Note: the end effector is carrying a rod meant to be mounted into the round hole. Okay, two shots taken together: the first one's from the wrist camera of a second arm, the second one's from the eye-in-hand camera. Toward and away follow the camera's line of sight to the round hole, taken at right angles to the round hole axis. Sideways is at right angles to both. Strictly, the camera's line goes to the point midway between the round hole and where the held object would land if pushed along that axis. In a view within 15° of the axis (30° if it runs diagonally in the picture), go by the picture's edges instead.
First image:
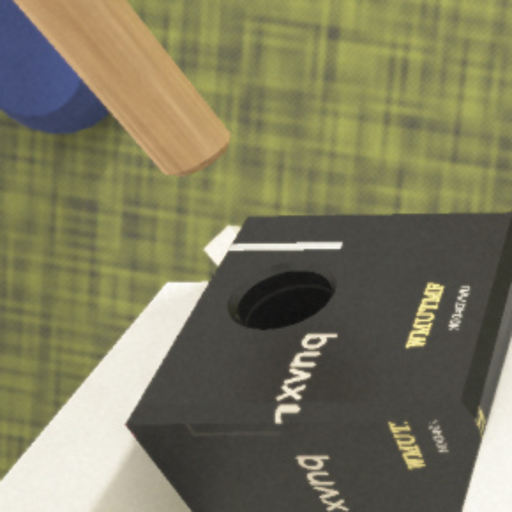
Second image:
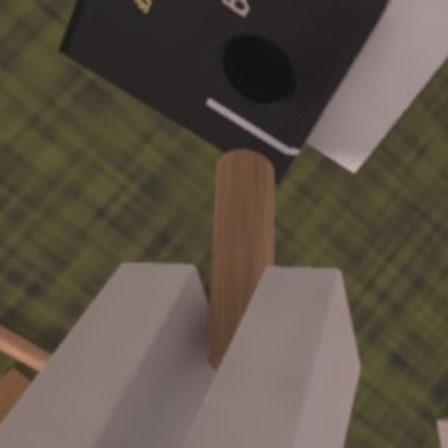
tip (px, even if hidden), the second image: [245, 167]
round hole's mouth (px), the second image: [256, 73]
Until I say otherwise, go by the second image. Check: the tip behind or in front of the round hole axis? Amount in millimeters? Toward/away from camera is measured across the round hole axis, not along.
behind, 5 mm
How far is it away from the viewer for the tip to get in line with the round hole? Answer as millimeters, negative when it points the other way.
-5
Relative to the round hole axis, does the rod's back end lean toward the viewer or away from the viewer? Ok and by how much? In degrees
away, 2.1°
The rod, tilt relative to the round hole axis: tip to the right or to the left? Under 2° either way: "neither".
left
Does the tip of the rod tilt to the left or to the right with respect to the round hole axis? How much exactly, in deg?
left, 17.3°
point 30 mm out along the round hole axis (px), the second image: [187, 180]
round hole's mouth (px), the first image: [282, 294]
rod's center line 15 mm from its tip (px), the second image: [243, 244]
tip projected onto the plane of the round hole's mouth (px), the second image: [271, 121]
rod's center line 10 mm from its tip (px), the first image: [128, 70]
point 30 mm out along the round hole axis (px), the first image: [148, 27]
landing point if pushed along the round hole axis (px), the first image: [255, 262]
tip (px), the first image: [202, 158]
